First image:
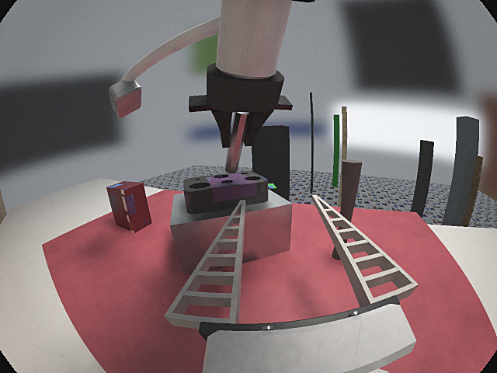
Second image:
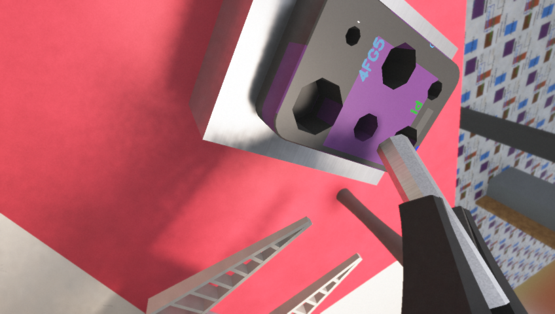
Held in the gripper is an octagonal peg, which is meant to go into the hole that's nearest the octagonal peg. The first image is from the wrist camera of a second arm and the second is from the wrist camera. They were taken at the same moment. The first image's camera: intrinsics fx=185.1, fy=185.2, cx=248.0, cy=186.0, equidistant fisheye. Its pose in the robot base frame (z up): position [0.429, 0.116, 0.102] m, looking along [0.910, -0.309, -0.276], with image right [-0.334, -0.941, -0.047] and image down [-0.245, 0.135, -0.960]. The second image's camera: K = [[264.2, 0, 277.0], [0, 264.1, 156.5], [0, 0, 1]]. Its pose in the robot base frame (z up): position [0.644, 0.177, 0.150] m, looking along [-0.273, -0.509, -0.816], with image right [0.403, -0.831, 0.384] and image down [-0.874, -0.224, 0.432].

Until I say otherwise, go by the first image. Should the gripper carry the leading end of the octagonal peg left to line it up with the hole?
yes
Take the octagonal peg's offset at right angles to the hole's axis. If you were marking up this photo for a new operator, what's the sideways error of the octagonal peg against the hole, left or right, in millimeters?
Right, 6 mm
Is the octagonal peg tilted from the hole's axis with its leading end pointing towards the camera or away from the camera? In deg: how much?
away, 27°
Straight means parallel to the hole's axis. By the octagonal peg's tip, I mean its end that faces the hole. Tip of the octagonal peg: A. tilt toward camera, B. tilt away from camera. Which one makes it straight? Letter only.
A
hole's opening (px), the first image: x=226, y=181
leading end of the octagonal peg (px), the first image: x=230, y=169
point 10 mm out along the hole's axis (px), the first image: x=226, y=173
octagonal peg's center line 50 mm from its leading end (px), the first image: x=238, y=131
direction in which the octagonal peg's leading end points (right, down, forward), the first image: [-0.21, 0.73, 0.65]
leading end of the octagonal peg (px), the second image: x=391, y=144
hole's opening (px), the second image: x=365, y=127
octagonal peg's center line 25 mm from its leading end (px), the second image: x=417, y=189
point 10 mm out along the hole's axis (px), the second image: x=379, y=134
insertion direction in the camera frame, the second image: [-0.38, -0.43, 0.82]
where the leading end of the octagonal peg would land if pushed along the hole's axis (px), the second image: x=371, y=133
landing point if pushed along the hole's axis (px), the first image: x=231, y=181
